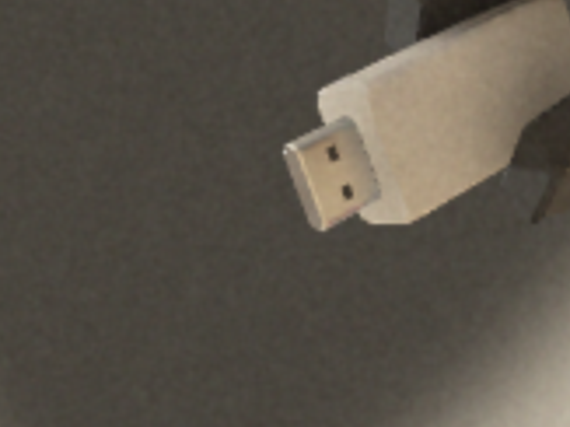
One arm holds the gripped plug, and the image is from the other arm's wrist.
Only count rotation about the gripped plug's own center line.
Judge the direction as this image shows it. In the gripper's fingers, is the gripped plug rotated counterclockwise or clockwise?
Clockwise
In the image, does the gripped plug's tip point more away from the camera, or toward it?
Toward
